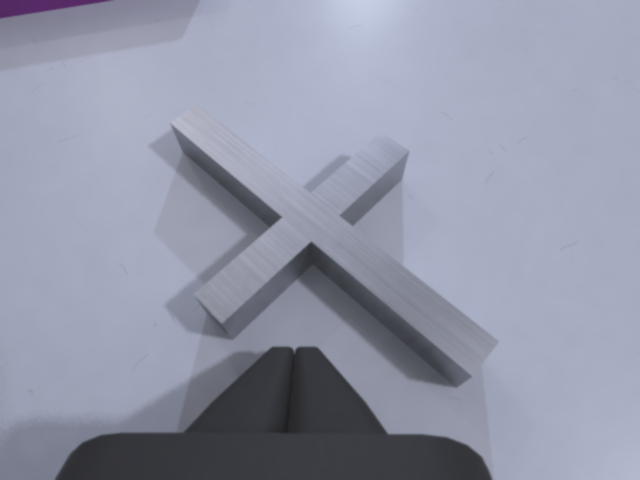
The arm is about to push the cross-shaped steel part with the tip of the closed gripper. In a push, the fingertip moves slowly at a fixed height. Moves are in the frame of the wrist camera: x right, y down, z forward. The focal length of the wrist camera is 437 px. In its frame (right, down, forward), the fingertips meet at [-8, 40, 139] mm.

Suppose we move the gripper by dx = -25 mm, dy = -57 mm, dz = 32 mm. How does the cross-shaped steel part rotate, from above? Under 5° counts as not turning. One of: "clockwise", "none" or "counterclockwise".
clockwise
